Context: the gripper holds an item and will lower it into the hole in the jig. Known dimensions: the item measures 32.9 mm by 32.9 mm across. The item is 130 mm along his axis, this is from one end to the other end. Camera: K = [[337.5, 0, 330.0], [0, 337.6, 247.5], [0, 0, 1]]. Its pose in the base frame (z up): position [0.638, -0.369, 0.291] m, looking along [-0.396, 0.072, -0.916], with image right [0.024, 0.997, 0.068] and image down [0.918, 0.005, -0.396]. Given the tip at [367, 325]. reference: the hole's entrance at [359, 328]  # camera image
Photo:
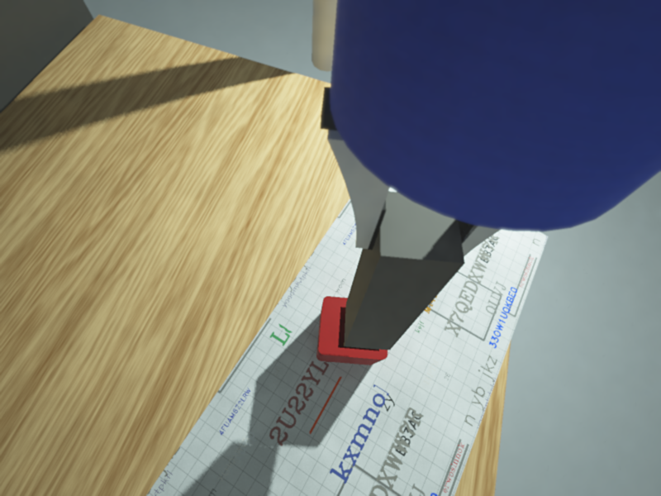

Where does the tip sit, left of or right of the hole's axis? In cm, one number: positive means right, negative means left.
0.13
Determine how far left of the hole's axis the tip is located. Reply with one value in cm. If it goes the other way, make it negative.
-0.13
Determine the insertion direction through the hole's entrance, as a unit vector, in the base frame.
[0.00, 0.00, -1.00]
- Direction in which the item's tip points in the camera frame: [-0.07, 0.52, 0.85]
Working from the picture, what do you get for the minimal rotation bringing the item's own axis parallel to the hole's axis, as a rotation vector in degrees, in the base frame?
[1, 8, 0]
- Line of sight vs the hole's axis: 13°
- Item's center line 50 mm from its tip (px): [380, 299]
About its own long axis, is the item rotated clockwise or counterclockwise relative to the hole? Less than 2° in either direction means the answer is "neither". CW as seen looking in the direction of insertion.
neither
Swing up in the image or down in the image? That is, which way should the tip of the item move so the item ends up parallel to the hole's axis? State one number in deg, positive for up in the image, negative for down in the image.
8
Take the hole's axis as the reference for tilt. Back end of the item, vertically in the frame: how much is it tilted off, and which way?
8°, up
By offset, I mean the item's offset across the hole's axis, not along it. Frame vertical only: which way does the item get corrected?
Toward the top
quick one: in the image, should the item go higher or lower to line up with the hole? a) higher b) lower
a
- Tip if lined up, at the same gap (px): [365, 321]
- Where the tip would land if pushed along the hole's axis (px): [361, 332]
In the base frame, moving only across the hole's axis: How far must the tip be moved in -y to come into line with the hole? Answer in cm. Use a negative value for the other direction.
0.12
